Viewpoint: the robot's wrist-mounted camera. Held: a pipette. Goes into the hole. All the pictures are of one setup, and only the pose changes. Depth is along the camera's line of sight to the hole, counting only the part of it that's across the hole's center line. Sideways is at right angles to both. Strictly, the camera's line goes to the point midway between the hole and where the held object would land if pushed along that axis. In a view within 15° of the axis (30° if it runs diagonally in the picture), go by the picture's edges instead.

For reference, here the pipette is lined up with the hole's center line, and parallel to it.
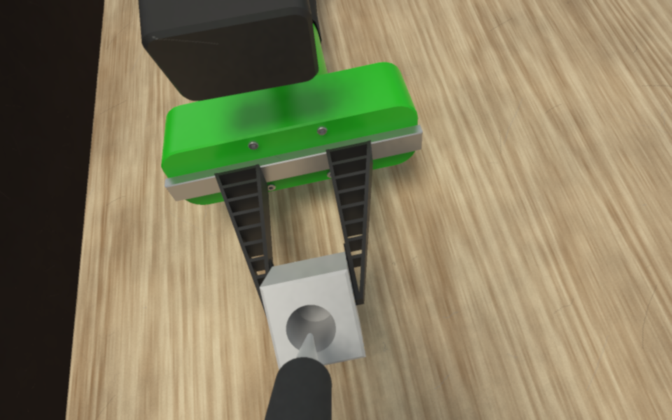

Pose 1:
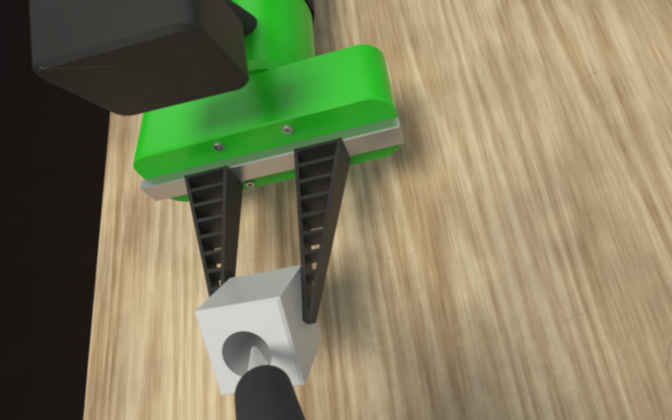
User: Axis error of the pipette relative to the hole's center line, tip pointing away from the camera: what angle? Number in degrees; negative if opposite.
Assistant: 22
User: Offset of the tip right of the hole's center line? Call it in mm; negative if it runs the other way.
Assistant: 1
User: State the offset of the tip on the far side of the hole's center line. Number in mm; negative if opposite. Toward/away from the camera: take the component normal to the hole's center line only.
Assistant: -5
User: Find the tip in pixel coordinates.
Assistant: [254, 349]
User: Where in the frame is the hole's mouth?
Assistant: [246, 354]
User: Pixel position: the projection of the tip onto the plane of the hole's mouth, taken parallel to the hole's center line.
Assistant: [256, 345]

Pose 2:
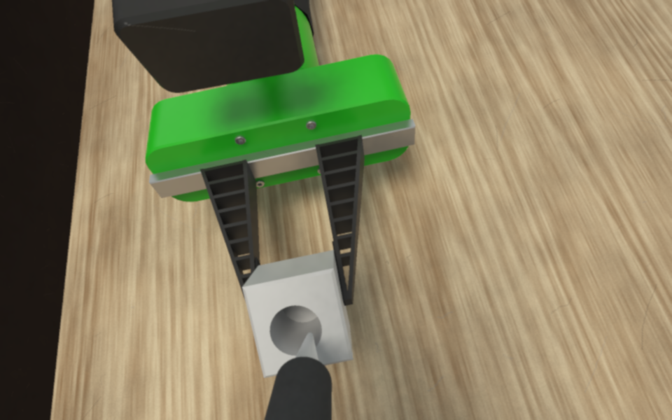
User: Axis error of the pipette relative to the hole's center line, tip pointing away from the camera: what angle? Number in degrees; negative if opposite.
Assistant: 0
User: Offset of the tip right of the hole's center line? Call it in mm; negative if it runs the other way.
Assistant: 5
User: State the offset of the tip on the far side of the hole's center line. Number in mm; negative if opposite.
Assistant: 1
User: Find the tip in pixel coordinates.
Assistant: [310, 335]
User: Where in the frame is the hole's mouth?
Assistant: [295, 330]
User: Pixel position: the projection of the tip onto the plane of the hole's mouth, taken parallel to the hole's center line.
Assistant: [310, 335]

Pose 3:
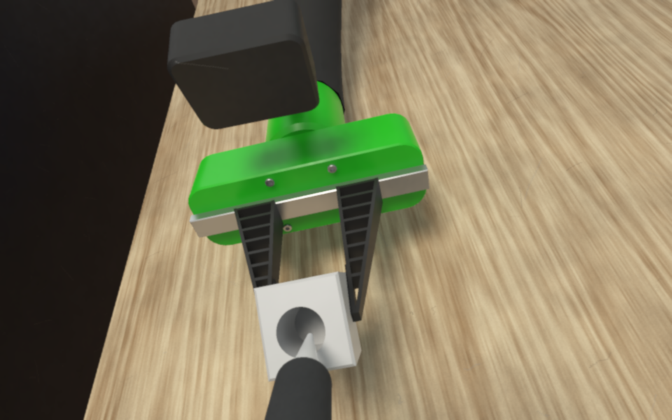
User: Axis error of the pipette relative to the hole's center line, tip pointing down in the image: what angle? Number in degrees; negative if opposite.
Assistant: -14
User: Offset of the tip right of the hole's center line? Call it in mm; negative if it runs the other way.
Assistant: 4
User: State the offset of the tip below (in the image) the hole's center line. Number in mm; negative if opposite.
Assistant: 1
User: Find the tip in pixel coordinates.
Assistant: [310, 336]
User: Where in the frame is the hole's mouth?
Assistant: [300, 332]
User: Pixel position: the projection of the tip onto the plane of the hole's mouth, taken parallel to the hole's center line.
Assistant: [312, 333]

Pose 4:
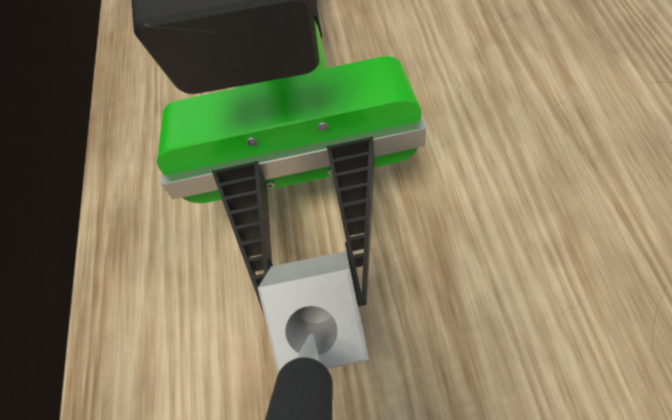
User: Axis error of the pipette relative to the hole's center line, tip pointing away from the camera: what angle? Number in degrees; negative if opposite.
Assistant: 0
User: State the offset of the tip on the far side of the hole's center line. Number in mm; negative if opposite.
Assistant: 2
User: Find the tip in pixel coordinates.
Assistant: [311, 336]
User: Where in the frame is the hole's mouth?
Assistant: [311, 331]
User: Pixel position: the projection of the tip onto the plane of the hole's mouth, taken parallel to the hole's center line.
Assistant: [311, 336]
